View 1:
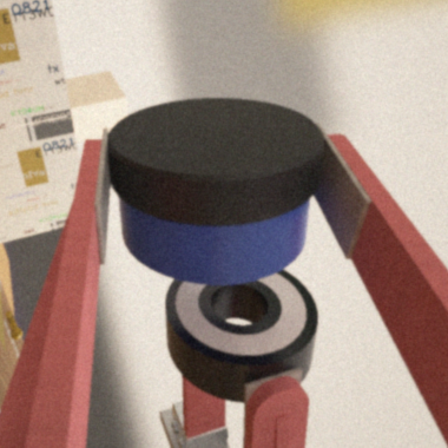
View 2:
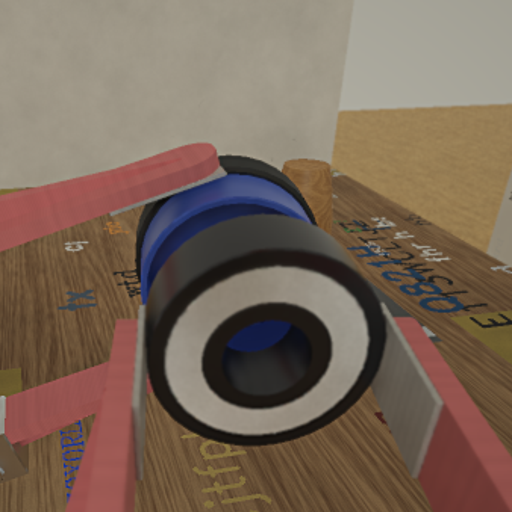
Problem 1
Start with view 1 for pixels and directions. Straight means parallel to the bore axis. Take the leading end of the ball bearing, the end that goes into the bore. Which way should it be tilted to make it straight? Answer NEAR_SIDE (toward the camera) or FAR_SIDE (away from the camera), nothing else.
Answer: FAR_SIDE

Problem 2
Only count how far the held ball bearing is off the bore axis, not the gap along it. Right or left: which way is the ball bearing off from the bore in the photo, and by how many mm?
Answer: Right, 7.5 mm

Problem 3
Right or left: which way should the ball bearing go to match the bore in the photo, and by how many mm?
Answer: Left, 7.5 mm

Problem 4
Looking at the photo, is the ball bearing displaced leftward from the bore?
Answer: No

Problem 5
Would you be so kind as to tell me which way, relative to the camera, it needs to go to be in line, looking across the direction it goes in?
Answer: Toward the camera

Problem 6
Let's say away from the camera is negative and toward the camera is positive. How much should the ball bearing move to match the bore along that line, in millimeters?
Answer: +3.4 mm
